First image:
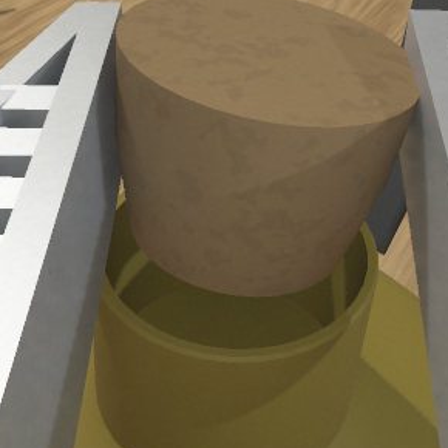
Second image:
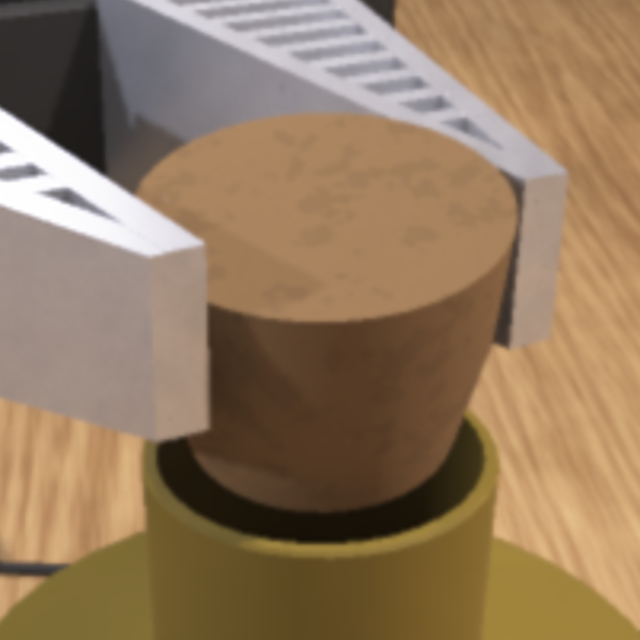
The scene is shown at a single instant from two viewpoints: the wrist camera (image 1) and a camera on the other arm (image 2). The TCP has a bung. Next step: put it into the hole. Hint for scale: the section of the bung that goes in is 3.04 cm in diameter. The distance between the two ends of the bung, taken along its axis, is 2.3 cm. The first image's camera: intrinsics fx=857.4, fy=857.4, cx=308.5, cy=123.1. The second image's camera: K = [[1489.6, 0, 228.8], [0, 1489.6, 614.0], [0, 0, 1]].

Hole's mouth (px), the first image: [237, 244]
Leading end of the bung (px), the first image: [239, 224]
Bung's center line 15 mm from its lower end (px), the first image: [260, 113]
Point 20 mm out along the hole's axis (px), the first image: [249, 105]
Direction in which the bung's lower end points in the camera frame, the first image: [-0.19, 0.86, 0.47]
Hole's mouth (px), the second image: [319, 449]
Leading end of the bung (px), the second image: [320, 421]
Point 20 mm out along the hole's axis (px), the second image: [323, 253]
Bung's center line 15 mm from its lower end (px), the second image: [321, 286]
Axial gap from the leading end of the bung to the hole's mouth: 3 mm
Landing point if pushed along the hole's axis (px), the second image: [319, 449]
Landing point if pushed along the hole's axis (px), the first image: [237, 244]
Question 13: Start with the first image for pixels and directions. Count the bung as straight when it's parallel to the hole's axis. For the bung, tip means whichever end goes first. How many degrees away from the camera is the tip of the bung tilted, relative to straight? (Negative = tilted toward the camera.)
-7°
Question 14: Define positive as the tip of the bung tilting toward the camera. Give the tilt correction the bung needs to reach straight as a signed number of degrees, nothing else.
-7
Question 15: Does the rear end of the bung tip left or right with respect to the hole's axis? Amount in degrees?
5 degrees right
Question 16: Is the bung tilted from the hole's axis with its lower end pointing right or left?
Left
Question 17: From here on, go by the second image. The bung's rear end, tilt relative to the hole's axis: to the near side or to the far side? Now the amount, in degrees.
8 degrees to the near side
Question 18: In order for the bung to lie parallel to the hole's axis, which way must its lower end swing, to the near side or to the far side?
Near side
